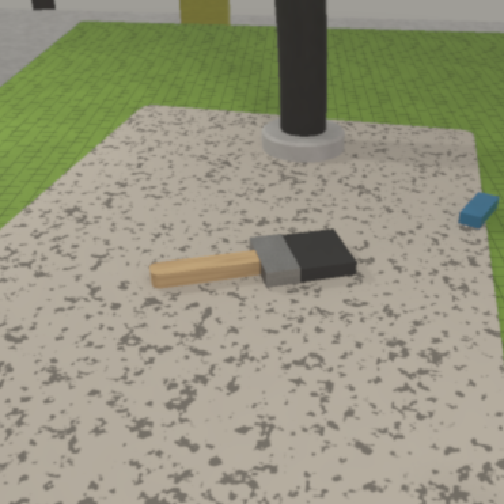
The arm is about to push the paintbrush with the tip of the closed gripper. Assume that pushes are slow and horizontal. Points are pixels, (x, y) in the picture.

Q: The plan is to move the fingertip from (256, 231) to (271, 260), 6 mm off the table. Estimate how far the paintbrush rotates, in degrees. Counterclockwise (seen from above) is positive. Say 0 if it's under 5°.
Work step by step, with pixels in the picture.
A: In the picture, it goes mostly down.
The center of mass is at (270, 260).
The push's line passes through the center of mass.
Pushing down, through the center of mass, slides it with almost no turn.
Answer: 0
